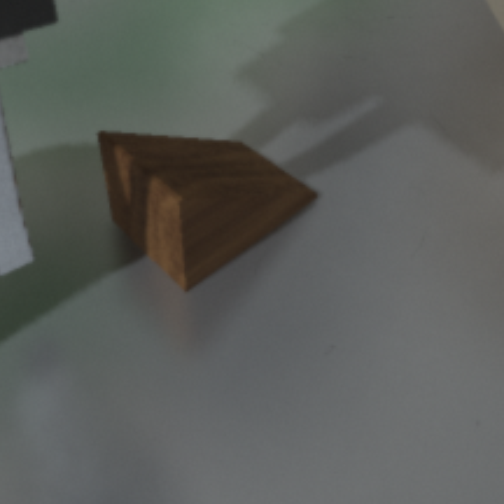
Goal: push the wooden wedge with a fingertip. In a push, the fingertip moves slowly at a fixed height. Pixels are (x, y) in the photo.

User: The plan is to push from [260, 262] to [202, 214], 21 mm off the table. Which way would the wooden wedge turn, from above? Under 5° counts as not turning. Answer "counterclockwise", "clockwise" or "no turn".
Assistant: clockwise
